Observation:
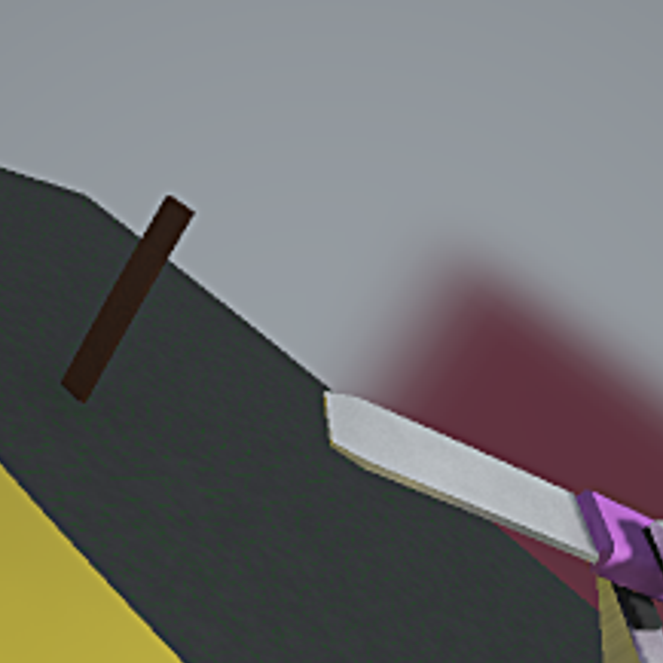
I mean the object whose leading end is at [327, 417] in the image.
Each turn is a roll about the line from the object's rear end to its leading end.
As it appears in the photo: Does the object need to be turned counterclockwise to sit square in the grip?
no
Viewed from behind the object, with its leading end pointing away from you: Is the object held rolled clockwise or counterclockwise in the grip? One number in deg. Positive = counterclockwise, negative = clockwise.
-10.3
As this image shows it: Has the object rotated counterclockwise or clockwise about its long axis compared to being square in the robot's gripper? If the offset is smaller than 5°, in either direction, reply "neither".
counterclockwise
